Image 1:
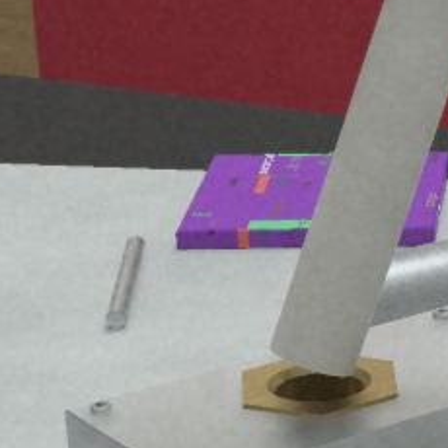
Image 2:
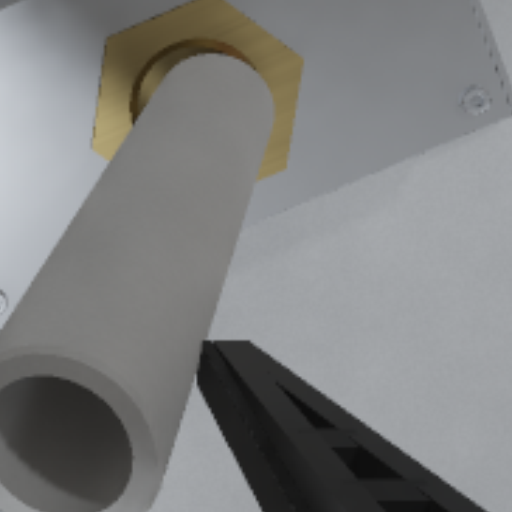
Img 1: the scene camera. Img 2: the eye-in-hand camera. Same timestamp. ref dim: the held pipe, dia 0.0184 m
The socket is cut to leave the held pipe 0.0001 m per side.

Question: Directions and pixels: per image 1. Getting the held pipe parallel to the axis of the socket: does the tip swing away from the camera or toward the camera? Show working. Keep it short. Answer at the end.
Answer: If it were straight, the held pipe would be seen about 69° from end-on
It's seen about 76° from end-on
Its rear end leans 76 - 69 = 7° away from the camera, so its tip points toward the camera
So: Away

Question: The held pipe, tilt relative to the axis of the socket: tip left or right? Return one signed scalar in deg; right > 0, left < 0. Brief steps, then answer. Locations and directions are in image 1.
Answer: Tip at (311, 359)
50 mm back along its center line: (387, 135)
If it were straight, that would be at (297, 129)
The difference has a component of 89.1 px right
At about 4.94 px/mm, that's 89.1 / 4.94 = 18.0 mm
Its rear end leans asin(18.0 / 50) = 21° that way, so its tip points left
So: -21
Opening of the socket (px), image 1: (319, 381)
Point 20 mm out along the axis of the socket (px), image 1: (313, 292)
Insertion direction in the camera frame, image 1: [0.01, 0.94, 0.34]
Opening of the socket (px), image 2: (197, 104)
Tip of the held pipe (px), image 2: (213, 110)
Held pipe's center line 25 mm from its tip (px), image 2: (190, 160)
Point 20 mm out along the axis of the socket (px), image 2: (230, 137)
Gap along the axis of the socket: 5.4 mm
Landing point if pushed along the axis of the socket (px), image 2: (205, 101)
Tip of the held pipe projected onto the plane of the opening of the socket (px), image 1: (313, 383)

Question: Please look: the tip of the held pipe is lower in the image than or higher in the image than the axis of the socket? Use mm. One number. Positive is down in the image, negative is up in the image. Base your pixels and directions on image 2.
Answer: -0.5
